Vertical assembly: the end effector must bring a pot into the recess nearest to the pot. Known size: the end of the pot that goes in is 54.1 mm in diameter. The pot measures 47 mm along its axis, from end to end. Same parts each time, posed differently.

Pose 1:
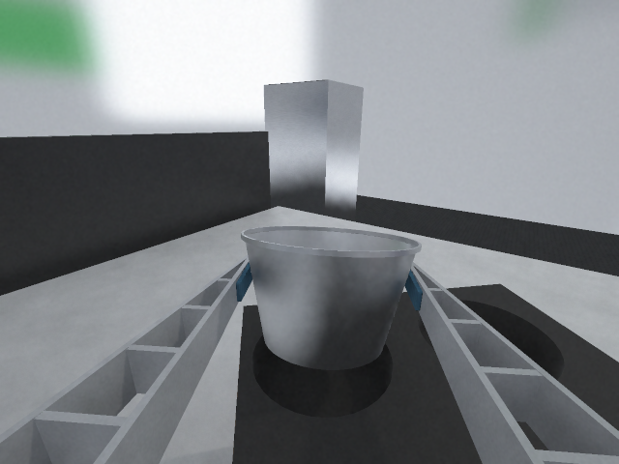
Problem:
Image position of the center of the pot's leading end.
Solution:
[323, 336]
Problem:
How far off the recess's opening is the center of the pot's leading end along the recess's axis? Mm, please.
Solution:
8 mm

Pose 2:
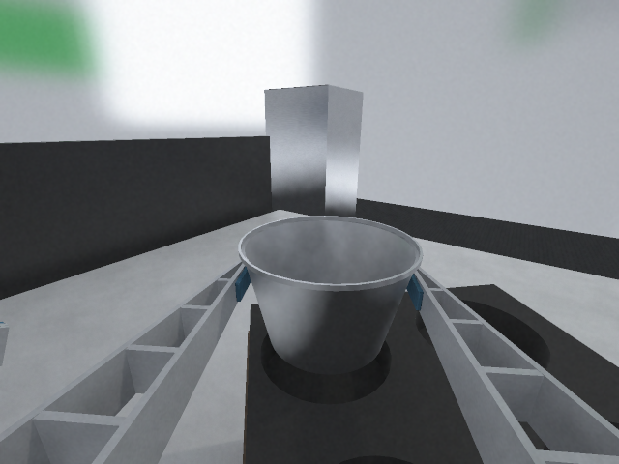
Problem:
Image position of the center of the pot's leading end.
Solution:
[325, 331]
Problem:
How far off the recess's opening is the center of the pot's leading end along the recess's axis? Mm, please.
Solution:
10 mm

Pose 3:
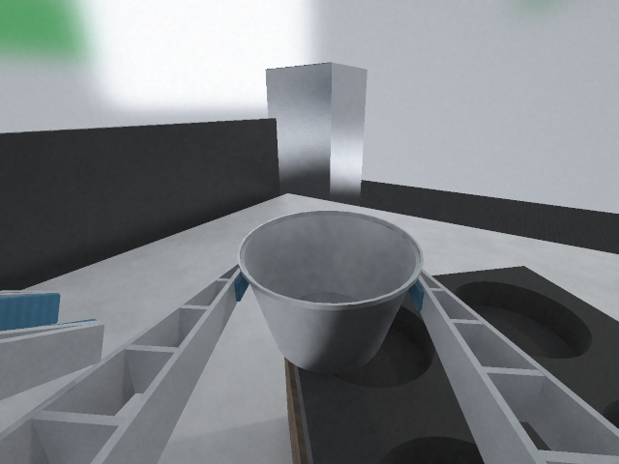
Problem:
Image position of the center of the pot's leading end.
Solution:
[327, 326]
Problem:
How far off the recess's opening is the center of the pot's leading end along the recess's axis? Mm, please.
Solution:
4 mm

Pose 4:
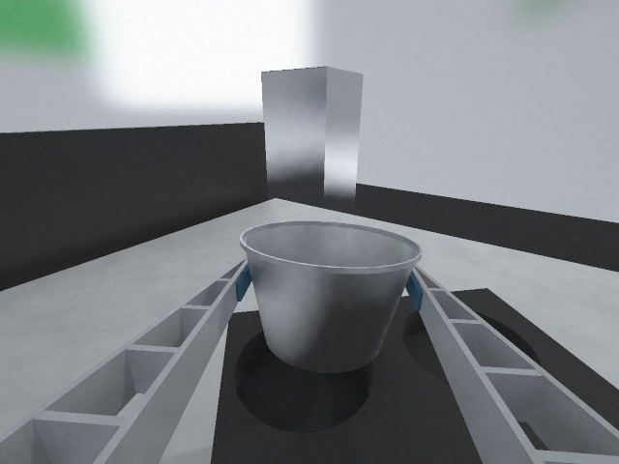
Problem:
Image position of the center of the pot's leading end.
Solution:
[322, 334]
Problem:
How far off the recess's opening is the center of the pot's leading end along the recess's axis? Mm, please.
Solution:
12 mm

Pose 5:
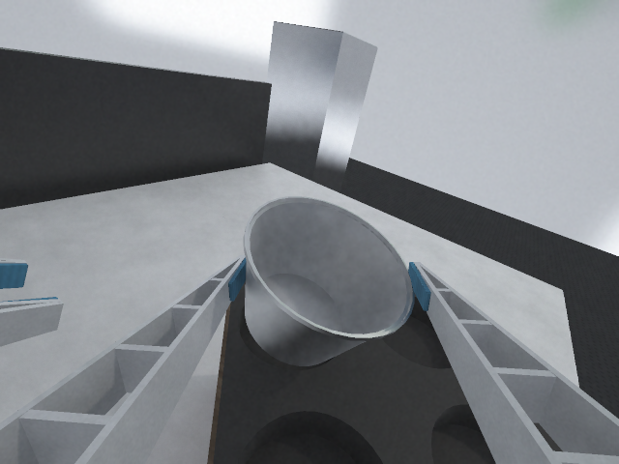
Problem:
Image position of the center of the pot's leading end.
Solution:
[296, 314]
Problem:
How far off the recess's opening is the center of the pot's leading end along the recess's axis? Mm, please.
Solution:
23 mm

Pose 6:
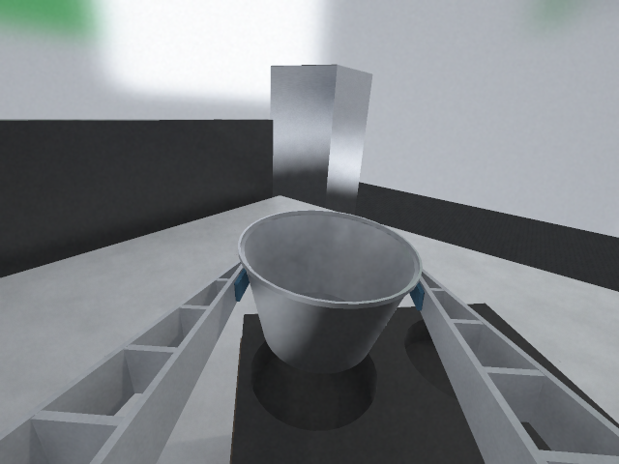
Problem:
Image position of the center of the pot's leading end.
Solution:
[318, 326]
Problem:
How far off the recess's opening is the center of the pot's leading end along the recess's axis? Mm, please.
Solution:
22 mm

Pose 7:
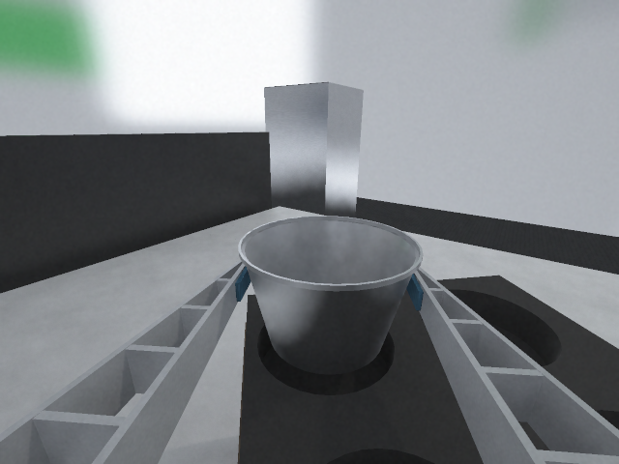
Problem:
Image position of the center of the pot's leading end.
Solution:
[325, 331]
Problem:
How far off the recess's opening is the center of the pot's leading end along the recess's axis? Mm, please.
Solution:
1 mm

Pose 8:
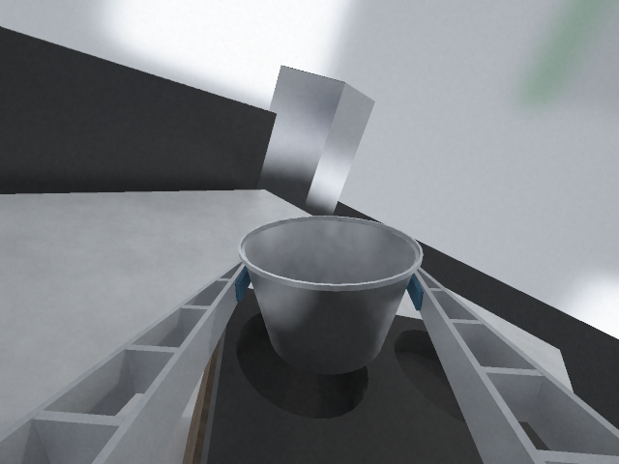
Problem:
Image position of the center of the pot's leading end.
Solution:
[325, 331]
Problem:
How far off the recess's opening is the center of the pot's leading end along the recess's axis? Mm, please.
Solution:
10 mm
